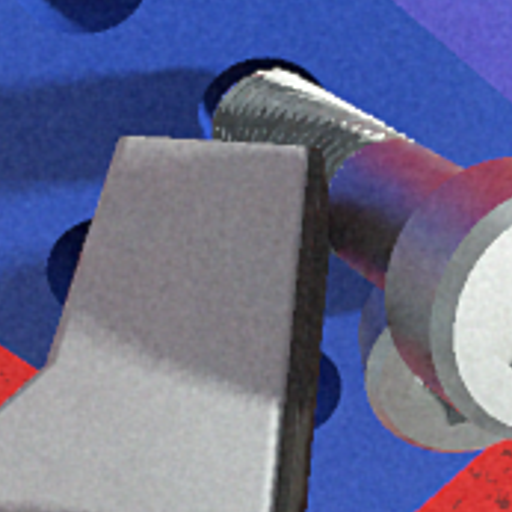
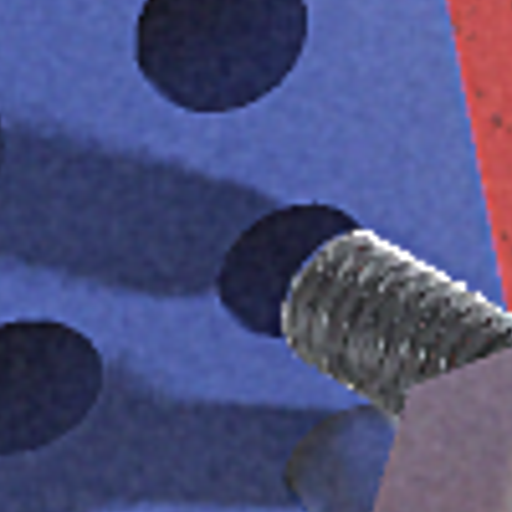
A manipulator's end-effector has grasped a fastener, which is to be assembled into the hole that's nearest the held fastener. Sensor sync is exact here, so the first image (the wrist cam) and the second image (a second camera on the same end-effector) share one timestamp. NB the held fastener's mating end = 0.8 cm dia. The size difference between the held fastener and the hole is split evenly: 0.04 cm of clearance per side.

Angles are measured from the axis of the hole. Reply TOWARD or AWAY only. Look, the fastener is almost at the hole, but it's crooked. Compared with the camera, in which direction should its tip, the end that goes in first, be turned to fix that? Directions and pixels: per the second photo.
AWAY
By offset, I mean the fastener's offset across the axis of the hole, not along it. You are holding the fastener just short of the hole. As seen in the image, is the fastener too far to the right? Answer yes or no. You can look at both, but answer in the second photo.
Yes
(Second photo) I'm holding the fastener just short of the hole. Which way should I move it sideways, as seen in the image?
Left.
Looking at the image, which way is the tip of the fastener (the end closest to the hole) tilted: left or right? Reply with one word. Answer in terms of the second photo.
left
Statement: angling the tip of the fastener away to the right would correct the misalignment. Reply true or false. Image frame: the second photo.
true
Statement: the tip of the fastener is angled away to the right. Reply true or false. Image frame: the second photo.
false
